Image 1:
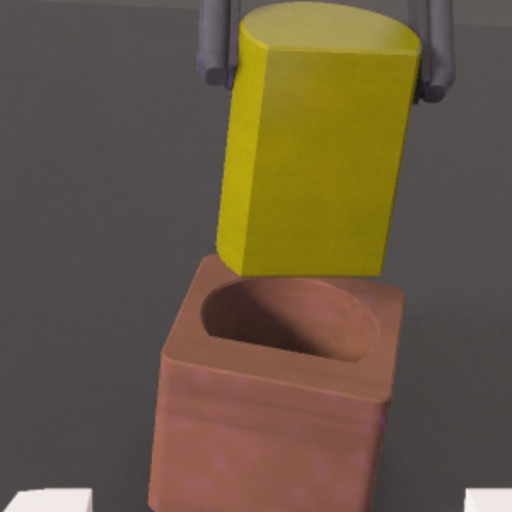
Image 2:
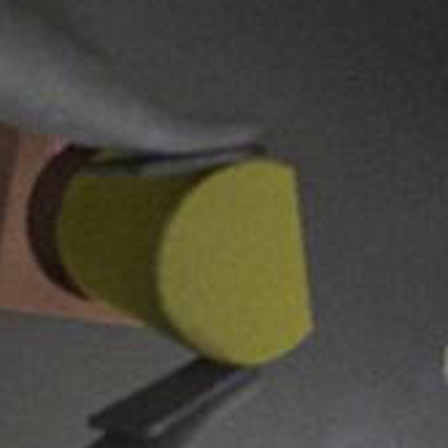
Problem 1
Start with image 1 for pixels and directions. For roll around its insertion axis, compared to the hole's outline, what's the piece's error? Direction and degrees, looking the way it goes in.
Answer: Counterclockwise 20°
